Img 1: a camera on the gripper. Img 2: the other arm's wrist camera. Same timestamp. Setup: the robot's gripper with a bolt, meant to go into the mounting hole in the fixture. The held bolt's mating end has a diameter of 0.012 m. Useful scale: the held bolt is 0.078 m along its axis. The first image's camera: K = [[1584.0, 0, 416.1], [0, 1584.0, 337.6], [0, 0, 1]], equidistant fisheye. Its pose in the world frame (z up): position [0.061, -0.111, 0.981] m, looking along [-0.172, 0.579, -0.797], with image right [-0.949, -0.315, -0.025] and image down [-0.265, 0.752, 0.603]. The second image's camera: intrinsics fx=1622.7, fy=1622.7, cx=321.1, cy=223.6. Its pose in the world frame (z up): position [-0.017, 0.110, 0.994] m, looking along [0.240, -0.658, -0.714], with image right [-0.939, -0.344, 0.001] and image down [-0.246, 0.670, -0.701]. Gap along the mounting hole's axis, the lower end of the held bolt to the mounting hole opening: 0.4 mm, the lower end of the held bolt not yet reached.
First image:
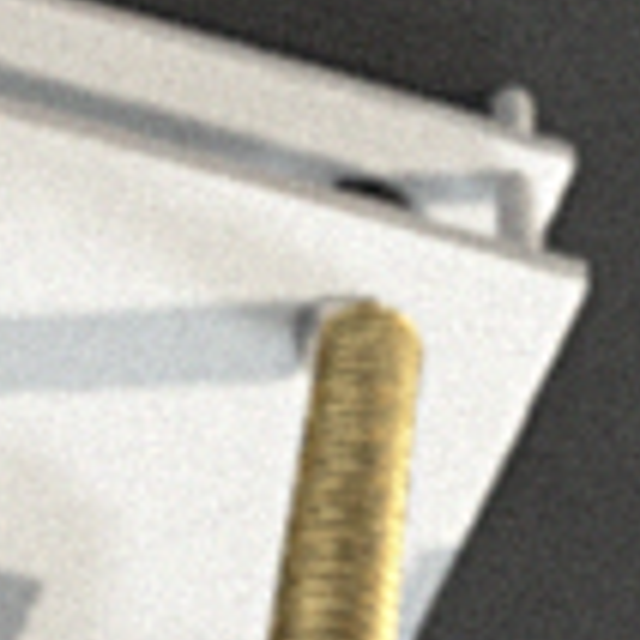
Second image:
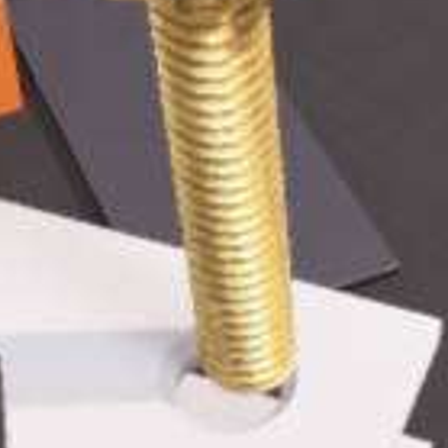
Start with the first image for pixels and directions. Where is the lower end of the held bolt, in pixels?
(370, 340)
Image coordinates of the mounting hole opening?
(349, 356)
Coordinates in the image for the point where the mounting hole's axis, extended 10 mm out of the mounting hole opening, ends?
(343, 413)
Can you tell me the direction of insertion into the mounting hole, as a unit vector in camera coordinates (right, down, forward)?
[0.02, -0.60, 0.80]
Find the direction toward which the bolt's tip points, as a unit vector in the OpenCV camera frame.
[0.06, -0.62, 0.78]
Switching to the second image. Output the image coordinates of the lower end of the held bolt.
(249, 358)
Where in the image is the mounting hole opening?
(227, 377)
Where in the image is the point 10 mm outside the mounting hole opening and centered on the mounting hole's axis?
(224, 323)
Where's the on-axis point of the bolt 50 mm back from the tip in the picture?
(213, 49)
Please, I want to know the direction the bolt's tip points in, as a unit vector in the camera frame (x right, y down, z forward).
[0.04, 0.68, 0.73]
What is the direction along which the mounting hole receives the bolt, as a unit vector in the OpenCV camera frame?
[0.00, 0.70, 0.71]
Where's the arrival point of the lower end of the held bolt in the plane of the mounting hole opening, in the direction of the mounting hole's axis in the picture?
(249, 360)
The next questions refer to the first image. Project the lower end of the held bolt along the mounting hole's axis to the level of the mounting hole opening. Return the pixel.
(370, 338)
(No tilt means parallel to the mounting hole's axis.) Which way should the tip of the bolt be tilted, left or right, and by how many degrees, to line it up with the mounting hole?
Left, 2 degrees
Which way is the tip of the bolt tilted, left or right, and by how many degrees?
Right, 2 degrees
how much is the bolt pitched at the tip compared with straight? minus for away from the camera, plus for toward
+2°
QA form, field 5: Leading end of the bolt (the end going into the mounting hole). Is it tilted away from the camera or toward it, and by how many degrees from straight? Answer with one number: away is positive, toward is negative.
-2°
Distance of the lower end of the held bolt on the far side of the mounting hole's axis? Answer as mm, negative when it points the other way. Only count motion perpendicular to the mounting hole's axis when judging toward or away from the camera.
-3
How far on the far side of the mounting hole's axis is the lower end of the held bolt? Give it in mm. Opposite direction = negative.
-3
